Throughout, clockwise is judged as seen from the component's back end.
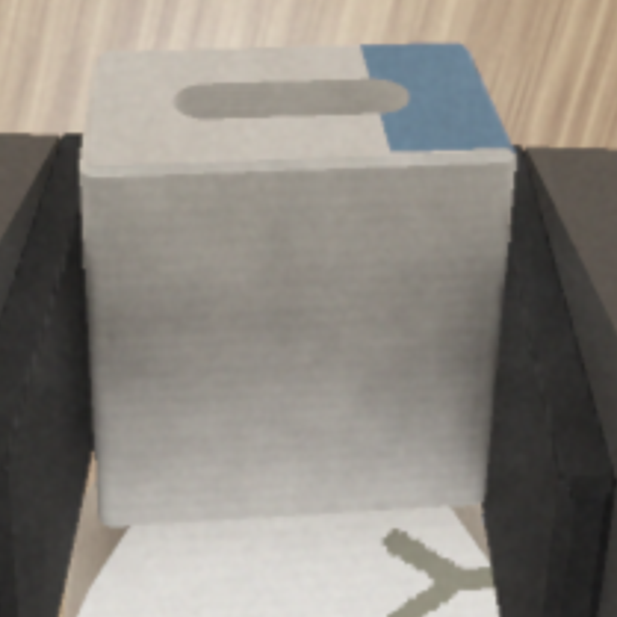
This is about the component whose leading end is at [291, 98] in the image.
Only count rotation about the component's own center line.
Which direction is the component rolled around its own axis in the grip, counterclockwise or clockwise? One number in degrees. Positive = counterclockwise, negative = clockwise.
-5
